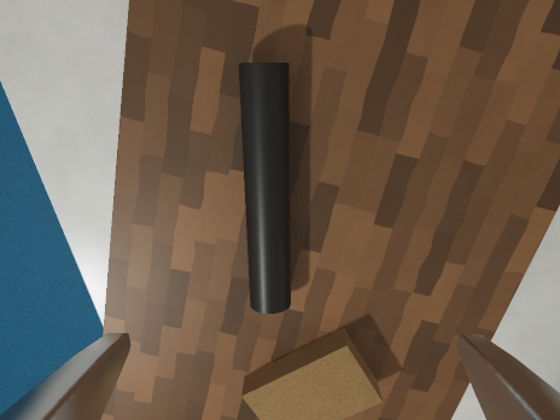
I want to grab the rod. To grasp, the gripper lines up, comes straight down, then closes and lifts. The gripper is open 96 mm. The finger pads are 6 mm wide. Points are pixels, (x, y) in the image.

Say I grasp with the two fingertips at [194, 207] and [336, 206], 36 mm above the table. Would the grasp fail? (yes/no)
yes
